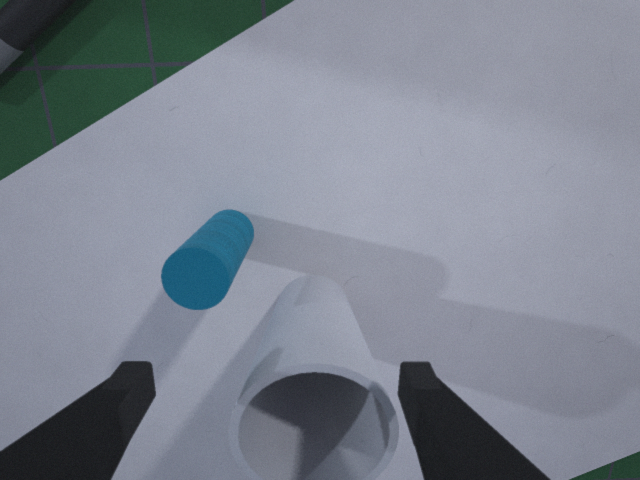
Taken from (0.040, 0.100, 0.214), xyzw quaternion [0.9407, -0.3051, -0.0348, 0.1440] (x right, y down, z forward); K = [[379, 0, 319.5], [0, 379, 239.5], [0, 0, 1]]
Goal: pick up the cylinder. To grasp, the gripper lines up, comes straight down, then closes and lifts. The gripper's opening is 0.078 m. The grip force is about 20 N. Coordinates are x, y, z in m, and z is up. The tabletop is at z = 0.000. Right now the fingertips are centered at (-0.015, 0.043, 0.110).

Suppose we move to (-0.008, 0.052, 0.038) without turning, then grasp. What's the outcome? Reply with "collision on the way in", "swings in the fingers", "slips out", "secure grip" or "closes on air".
collision on the way in

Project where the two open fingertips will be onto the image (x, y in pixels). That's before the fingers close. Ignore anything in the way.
(210, 264) and (368, 265)

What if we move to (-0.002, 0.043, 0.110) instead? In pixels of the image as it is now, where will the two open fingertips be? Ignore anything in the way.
(187, 357) and (434, 357)

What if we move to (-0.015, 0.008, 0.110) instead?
(225, 448) and (451, 447)

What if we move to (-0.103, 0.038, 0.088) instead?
(26, 460) and (216, 459)

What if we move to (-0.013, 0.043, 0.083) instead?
(187, 330) and (388, 331)
